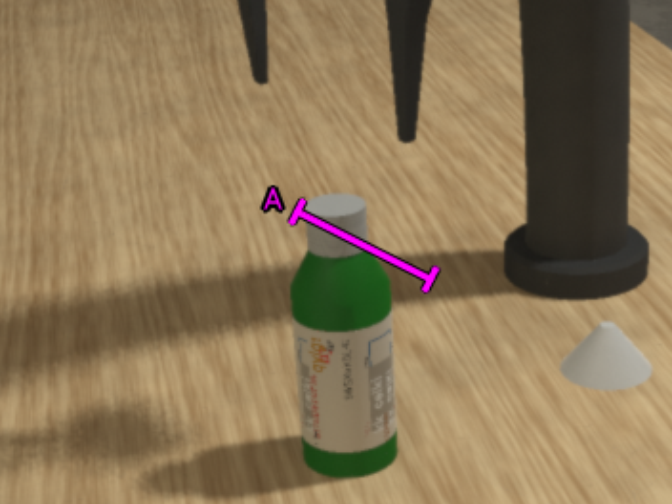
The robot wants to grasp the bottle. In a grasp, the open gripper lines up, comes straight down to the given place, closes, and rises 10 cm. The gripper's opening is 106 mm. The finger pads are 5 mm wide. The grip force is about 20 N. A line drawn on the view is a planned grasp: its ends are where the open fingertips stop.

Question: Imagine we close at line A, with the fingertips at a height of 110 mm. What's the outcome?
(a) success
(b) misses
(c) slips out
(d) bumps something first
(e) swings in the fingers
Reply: c
